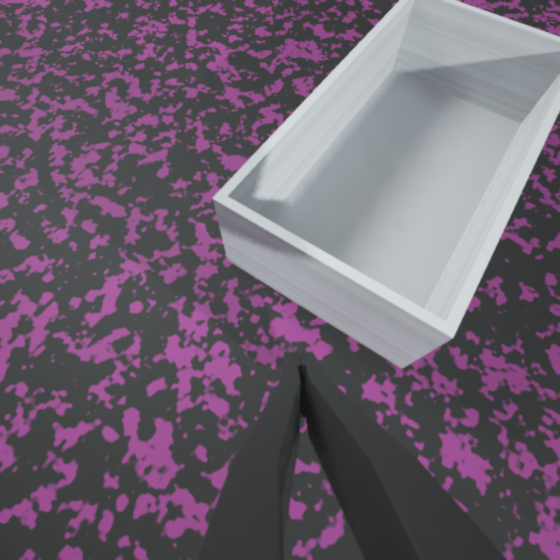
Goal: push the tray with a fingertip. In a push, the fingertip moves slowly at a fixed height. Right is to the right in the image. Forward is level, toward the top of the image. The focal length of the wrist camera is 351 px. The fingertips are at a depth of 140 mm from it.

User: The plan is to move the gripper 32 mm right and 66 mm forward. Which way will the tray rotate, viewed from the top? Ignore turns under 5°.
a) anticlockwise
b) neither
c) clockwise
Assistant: b

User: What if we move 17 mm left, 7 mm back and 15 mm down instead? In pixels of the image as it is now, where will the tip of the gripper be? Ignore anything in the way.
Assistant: [256, 399]

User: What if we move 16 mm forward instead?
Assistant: [297, 336]

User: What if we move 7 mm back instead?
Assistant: [298, 394]

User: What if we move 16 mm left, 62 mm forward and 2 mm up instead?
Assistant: [260, 239]

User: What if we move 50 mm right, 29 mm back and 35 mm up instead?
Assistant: [491, 460]

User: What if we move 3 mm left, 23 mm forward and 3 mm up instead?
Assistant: [290, 318]
